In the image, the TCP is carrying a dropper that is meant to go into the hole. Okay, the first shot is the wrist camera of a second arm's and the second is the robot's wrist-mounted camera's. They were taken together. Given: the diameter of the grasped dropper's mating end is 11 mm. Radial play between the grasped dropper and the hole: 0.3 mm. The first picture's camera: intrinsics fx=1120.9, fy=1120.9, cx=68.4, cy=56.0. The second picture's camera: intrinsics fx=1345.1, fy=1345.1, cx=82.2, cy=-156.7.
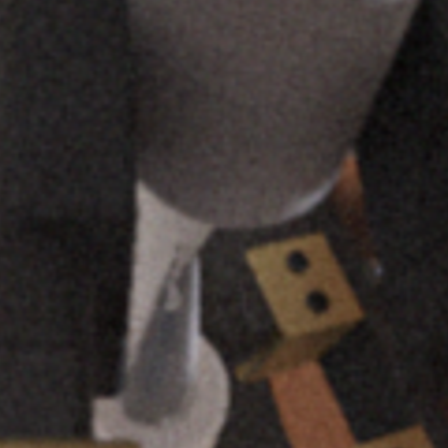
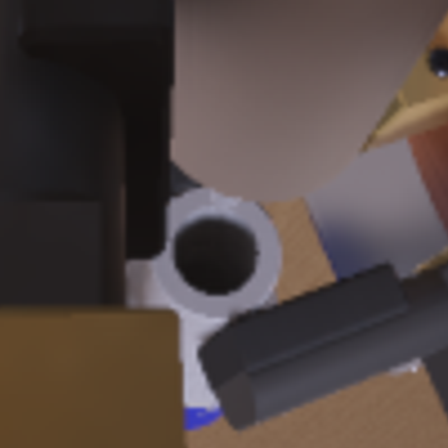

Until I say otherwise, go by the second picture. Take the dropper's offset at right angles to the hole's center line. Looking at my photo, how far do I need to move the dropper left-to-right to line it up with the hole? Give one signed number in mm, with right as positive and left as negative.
+1 mm

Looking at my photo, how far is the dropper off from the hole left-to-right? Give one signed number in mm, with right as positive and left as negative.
-1 mm

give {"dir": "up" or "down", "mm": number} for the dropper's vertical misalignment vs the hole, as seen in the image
{"dir": "up", "mm": 1}
